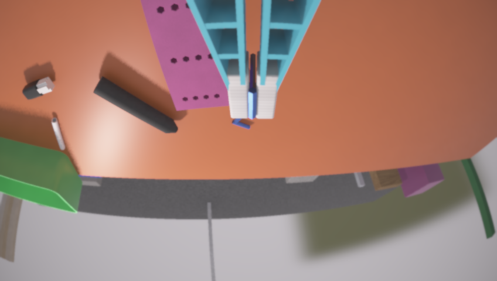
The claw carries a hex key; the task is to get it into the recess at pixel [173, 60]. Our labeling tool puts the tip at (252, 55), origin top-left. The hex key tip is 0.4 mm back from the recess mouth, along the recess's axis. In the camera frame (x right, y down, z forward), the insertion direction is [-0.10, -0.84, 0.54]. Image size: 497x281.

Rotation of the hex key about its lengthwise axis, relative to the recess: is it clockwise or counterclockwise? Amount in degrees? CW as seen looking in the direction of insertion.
Unclear from this view: probably between 23° clockwise and 23° counterclockwise. A closer look or another angle would help.
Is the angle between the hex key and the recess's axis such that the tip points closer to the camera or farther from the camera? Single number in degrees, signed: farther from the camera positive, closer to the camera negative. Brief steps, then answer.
Tip at (252, 55)
50 mm back along its center line: (252, 112)
If it were straight, that would be at (263, 109)
The difference has a component of 3.8 px farther from the camera
At about 1.27 px/mm, that's 3.8 / 1.27 = 3.0 mm
Its back end leans asin(3.0 / 50) = 3° that way, so its tip points closer to the camera
So: -3
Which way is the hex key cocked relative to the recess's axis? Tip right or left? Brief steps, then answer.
Tip at (252, 55)
50 mm back along its center line: (252, 112)
If it were straight, that would be at (263, 109)
The difference has a component of 10.3 px left
At about 1.84 px/mm, that's 10.3 / 1.84 = 5.6 mm
Its back end leans asin(5.6 / 50) = 6° that way, so its tip points right
So: right
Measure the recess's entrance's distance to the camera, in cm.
15.5 cm
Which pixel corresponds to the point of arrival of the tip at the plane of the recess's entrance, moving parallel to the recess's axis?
(252, 55)
